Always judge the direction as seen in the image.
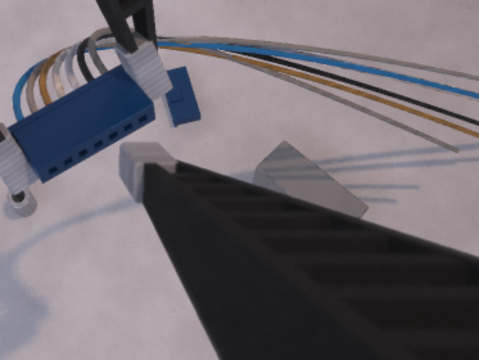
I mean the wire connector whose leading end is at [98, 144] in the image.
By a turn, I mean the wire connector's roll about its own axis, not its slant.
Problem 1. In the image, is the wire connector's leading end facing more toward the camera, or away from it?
Toward
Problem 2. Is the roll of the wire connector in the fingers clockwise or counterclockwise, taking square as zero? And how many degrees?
6° clockwise
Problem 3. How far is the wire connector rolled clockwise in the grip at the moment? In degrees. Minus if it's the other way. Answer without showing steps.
6
